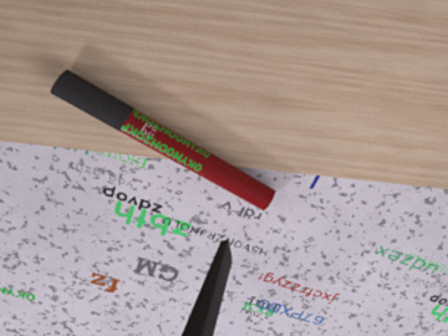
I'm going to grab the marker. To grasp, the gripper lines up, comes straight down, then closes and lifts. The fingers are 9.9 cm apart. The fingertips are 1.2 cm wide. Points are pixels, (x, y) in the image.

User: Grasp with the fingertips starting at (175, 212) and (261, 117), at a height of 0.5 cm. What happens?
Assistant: It's held firmly, and lifts cleanly.
